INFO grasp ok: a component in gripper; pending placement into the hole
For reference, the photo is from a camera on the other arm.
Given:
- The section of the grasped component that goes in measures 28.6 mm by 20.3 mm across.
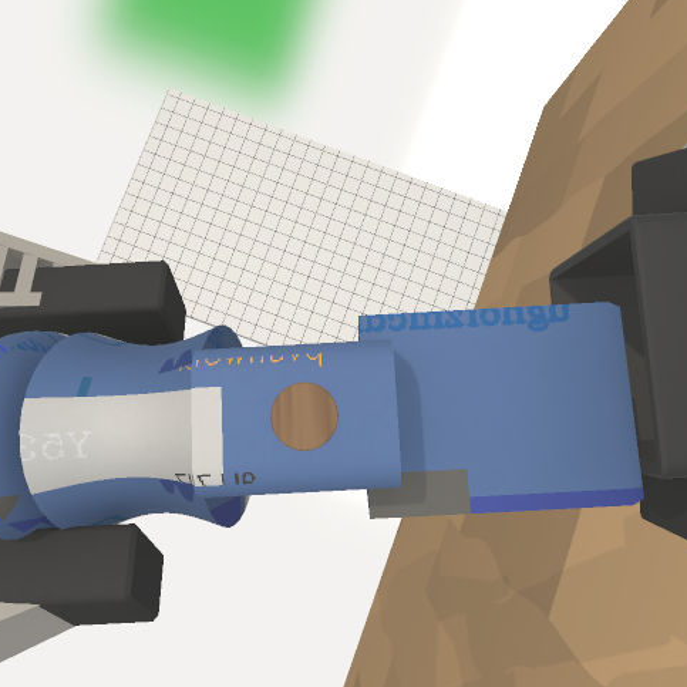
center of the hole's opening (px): (593, 353)
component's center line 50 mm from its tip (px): (175, 427)
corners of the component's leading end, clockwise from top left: (554, 337), (619, 307), (644, 498), (569, 480)
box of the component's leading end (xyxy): [554, 307, 644, 498]
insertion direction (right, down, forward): [1.00, -0.06, -0.01]
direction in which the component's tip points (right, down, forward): [1.00, -0.06, -0.01]
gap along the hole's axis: 0.2 mm
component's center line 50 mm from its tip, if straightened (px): (175, 427)
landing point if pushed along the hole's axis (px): (592, 404)
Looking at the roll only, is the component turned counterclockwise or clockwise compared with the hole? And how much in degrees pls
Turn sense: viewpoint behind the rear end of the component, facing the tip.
counterclockwise, 2°
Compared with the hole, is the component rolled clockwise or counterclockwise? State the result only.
counterclockwise
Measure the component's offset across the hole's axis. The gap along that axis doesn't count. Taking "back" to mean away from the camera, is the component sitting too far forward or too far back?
too far back
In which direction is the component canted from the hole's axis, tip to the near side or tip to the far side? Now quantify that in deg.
0°
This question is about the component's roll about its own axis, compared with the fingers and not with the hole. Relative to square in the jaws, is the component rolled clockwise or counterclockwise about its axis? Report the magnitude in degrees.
clockwise, 23°
